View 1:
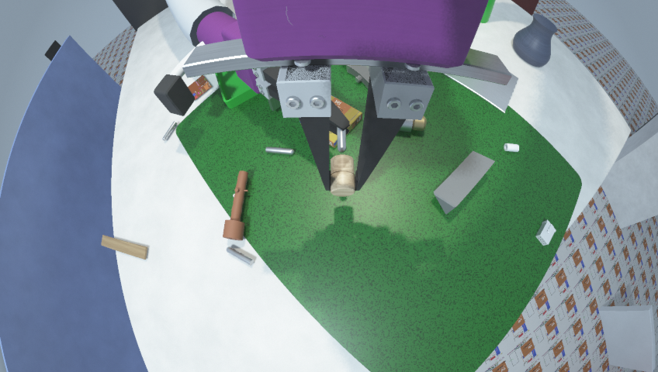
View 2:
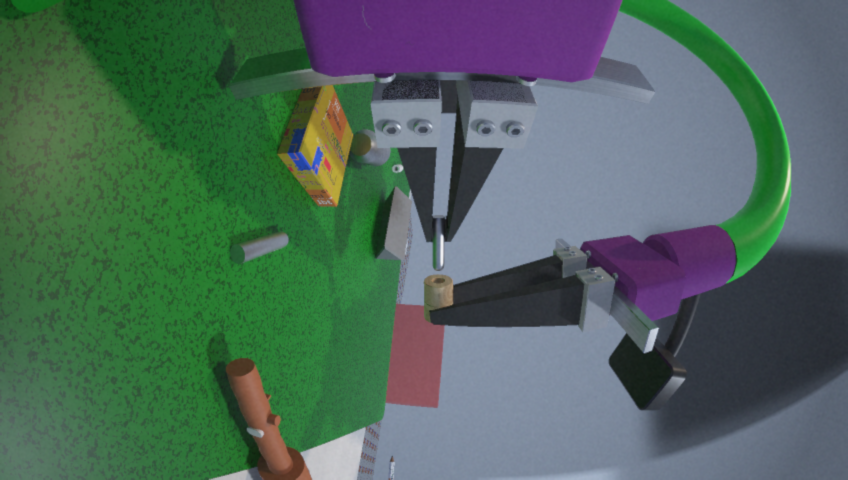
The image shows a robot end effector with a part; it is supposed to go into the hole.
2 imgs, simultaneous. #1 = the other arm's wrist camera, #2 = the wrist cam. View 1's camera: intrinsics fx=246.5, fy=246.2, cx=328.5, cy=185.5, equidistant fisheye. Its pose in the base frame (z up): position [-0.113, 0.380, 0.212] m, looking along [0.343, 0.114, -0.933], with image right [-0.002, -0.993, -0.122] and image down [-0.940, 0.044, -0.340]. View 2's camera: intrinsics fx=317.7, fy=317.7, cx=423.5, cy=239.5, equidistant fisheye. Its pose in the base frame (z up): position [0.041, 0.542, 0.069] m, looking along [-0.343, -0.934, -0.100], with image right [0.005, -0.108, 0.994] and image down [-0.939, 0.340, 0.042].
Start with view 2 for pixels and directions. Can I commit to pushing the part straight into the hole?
Yes. It's lined up and straight, so slide it straight in.
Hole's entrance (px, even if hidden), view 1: x=342, y=159
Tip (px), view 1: x=341, y=152
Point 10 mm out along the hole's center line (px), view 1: x=341, y=147
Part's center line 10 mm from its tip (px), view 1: x=341, y=140
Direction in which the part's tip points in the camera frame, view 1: [0.00, 0.93, -0.36]
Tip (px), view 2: x=438, y=270
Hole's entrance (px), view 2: x=438, y=280
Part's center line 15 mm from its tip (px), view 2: x=438, y=244
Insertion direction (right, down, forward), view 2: [0.01, 0.94, 0.34]
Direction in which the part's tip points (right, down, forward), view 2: [0.01, 0.94, 0.34]
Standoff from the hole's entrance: 5.9 mm
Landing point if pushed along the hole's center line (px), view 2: x=438, y=280
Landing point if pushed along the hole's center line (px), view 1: x=342, y=159
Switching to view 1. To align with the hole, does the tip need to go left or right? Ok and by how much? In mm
0.0 mm
